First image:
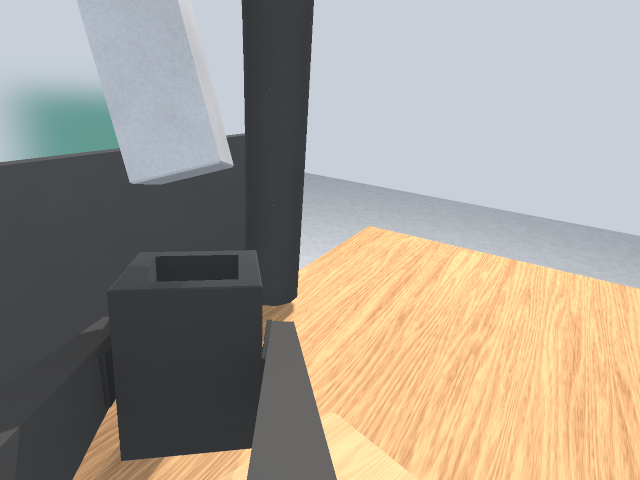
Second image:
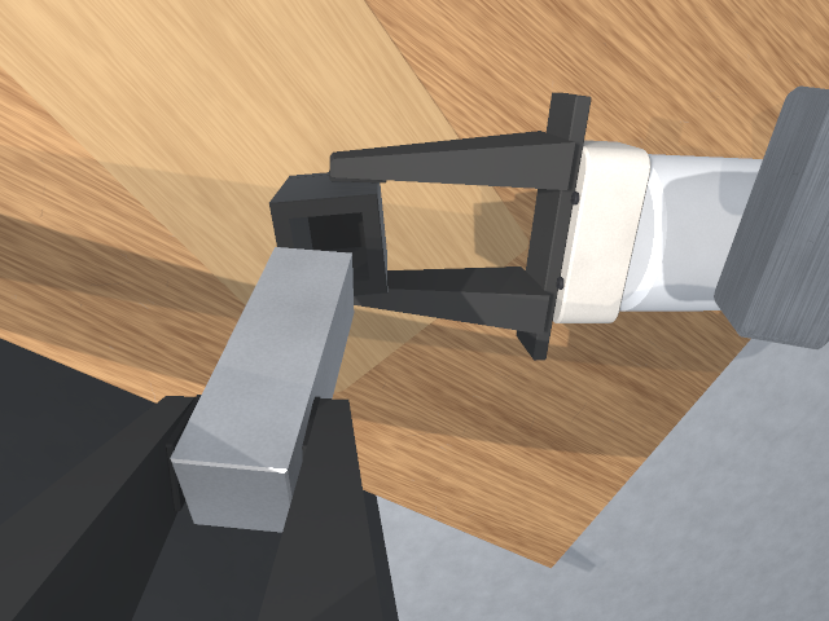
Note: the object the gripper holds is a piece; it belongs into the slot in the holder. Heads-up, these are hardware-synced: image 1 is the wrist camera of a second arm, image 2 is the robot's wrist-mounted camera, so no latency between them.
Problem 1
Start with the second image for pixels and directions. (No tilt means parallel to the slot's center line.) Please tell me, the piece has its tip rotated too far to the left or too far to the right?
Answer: Too far to the right.
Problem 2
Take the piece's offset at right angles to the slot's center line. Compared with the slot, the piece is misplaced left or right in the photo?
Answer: Left
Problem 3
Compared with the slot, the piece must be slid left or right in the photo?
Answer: Right
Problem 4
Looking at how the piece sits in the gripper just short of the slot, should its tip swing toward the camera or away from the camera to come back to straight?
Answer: Its tip should swing 16° away from the camera.
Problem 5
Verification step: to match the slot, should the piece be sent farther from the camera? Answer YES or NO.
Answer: NO
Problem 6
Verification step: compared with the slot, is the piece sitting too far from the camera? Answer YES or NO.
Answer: YES
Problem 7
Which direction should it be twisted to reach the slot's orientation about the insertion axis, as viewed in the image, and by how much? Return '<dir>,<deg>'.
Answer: counterclockwise,7
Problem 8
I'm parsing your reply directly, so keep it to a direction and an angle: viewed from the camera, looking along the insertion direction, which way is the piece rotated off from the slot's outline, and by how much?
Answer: clockwise 7°
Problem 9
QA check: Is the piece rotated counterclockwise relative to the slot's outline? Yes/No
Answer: No
